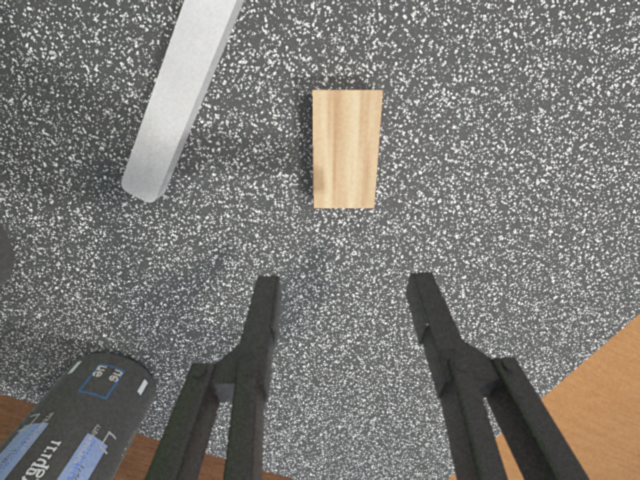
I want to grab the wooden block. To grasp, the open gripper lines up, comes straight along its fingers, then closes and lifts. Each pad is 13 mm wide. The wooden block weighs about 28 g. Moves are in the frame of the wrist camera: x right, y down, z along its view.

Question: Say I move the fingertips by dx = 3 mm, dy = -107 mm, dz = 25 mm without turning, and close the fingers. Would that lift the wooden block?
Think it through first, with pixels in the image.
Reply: Open fingertips: (293, 67) and (400, 64)
Their height above the table: 23 mm
Way in: clear.
Between the pads: nothing. They close 7 mm to the side of it.
Answer: No.

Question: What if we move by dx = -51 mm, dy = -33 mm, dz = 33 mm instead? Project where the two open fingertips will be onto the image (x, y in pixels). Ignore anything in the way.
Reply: (192, 214) and (294, 212)

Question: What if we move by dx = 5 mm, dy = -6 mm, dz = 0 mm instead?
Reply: (293, 270) and (419, 268)

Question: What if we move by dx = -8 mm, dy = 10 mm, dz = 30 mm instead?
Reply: (273, 297) and (377, 295)

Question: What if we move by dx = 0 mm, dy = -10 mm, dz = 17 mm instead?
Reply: (285, 259) and (397, 257)
